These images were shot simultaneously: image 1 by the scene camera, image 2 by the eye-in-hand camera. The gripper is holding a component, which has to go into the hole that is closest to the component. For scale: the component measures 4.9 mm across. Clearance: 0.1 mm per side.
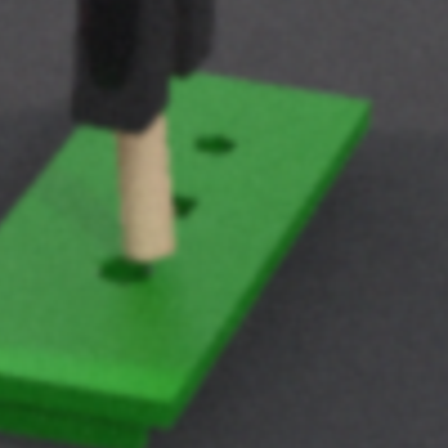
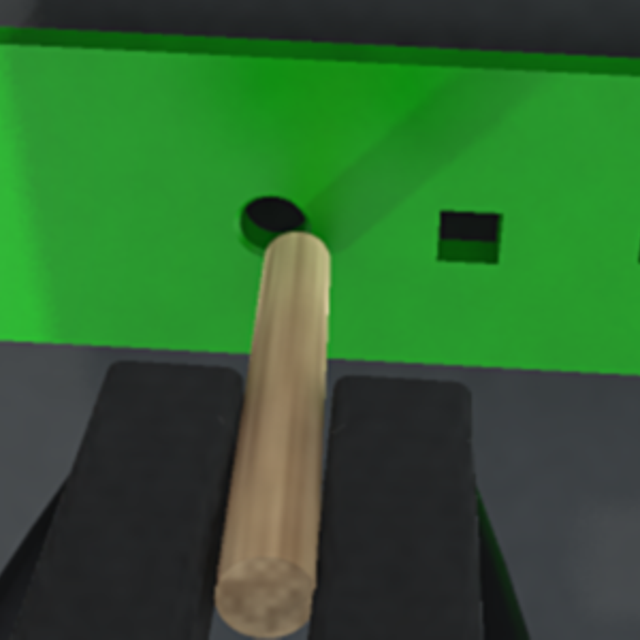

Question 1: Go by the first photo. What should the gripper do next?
Tilt the component's back end 6.6° right and 5.4° towards the camera, pivoting on its leading end. Move the component 2 mm left and 1 mm towards the camera. Then slide it straight in.
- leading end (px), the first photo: (149, 249)
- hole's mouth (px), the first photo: (123, 269)
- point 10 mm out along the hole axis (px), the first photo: (128, 178)
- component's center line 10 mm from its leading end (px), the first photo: (142, 154)
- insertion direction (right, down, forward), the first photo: [-0.09, 0.94, 0.33]
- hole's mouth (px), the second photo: (272, 227)
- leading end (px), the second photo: (297, 261)
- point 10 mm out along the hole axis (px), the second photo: (253, 316)
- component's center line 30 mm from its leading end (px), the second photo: (268, 577)
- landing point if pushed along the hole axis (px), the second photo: (299, 248)
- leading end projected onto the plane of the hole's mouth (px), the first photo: (148, 263)
